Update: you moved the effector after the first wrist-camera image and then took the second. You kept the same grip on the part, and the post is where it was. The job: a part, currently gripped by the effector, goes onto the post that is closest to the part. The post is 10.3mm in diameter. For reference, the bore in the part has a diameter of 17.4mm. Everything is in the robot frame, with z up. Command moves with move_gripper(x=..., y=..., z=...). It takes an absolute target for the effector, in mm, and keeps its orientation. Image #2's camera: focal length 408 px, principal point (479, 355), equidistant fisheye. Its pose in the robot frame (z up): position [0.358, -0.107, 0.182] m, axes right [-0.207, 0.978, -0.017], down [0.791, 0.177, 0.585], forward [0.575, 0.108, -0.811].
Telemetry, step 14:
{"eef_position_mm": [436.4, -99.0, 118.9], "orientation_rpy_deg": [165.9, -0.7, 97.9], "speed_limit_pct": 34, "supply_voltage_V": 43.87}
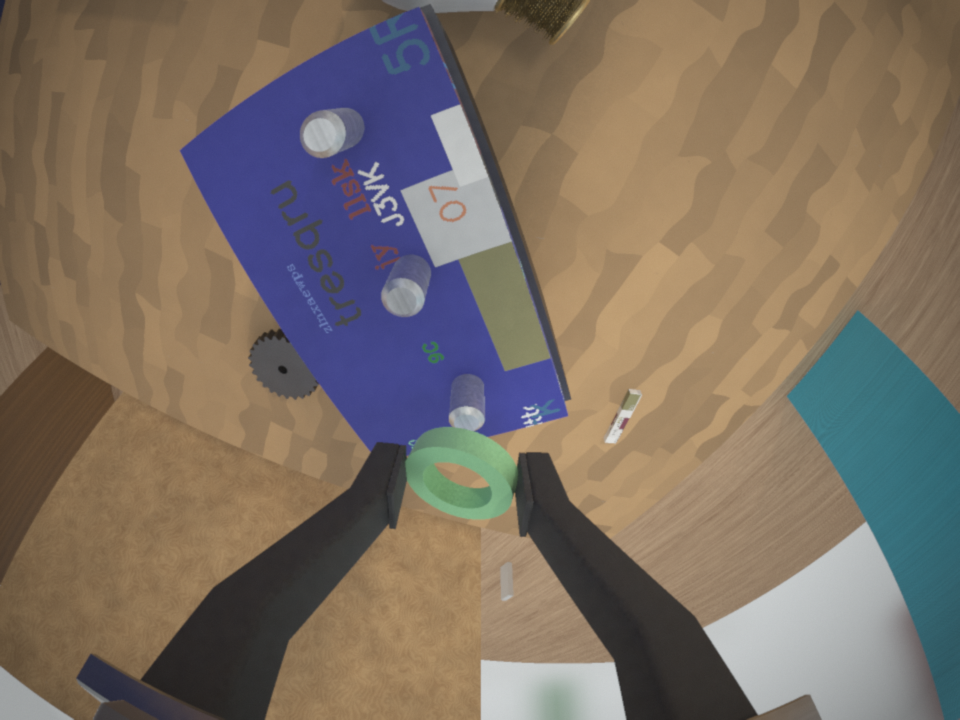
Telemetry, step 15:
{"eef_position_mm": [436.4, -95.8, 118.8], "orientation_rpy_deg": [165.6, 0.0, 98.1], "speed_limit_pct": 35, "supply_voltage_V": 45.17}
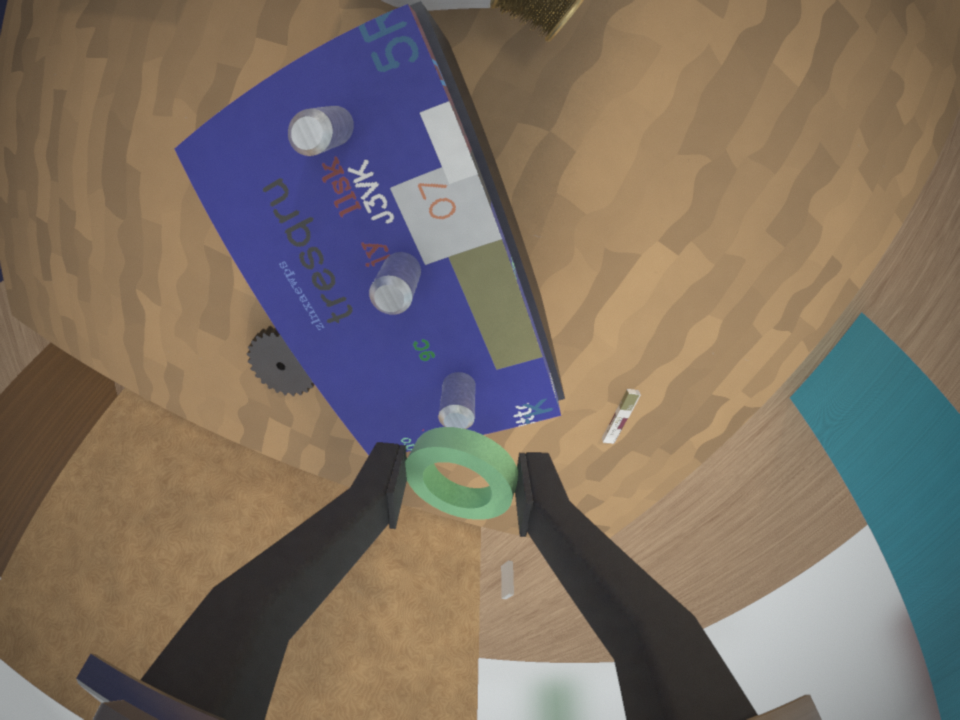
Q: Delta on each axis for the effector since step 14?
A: [0.0, 3.2, -0.1]

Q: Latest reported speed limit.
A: 35%

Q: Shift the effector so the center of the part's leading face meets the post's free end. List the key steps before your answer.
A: Now at [436.4, -95.8, 118.8]
Move by [2.8, -2.9, -17.7]
x: 436.4 + 2.8 = 439.2
y: -95.8 - 2.9 = -98.7
z: 118.8 - 17.7 = 101.1
Answer: move_gripper(x=439.2, y=-98.7, z=101.1)
